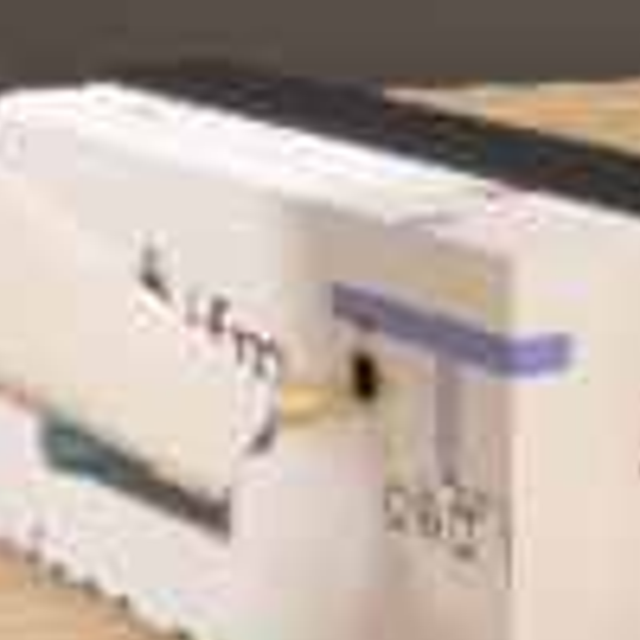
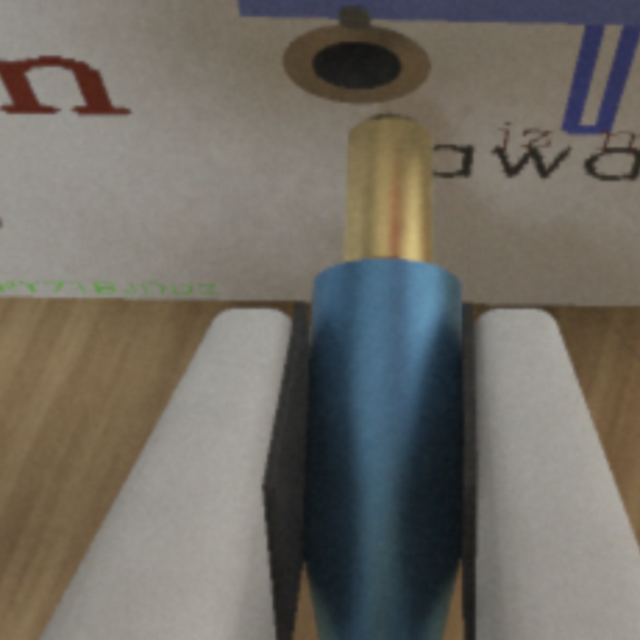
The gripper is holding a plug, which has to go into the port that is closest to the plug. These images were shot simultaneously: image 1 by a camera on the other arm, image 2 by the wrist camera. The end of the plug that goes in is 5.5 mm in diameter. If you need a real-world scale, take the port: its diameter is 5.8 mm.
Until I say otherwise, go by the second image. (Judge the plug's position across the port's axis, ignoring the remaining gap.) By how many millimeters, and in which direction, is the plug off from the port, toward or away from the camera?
1.0 mm away from the camera
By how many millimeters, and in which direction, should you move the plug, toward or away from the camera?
1.0 mm toward the camera
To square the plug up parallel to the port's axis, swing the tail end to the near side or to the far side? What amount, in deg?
Near side, 1 degree
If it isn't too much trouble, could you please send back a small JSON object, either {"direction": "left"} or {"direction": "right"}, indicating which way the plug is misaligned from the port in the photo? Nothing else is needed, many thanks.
{"direction": "right"}
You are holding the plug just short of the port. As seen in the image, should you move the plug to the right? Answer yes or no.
No
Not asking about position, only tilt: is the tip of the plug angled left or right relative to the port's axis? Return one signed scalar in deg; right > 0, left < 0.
0
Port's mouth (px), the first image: (365,376)
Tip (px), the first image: (344,395)
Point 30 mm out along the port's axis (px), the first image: (114,413)
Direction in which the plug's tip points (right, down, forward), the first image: [0.85, -0.12, 0.52]
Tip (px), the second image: (390,128)
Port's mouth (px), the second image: (356,65)
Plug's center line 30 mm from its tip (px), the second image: (381,602)
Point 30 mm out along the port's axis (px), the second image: (342,525)
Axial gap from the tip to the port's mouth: 0.39 cm
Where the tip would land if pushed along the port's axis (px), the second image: (391,75)
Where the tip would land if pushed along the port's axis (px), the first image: (376,390)
